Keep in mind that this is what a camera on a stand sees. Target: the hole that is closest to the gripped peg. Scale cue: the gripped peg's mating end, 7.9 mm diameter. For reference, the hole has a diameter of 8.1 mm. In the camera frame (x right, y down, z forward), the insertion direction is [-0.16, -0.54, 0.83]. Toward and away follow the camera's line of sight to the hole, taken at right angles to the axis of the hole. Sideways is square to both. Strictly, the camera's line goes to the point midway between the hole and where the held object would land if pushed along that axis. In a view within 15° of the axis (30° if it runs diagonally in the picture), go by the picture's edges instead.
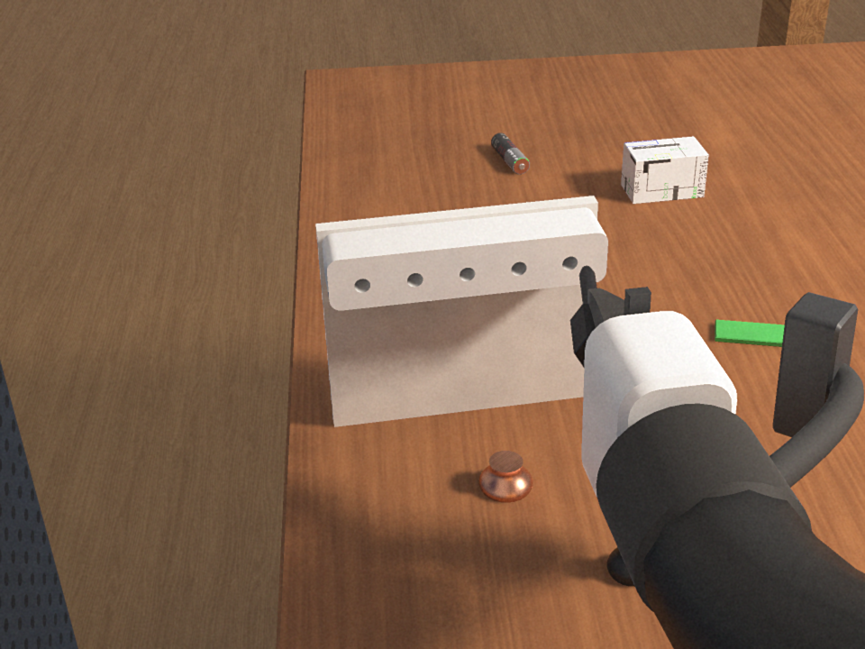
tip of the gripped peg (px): (586, 269)
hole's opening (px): (570, 263)
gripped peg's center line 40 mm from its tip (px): (593, 317)
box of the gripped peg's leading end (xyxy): [581, 265, 591, 273]
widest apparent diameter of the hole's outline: 16 px
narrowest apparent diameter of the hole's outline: 13 px
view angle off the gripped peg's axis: 34.5°
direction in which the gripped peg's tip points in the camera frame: [0.03, -0.60, 0.80]
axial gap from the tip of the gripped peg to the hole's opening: 21 mm
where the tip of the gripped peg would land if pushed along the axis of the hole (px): (575, 249)
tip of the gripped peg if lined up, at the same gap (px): (580, 284)
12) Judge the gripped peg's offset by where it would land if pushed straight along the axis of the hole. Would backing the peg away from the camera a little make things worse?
No
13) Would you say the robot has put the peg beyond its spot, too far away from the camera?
No
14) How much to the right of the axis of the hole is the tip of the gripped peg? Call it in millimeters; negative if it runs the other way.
+6
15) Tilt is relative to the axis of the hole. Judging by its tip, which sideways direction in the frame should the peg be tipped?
Left
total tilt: 11.3°
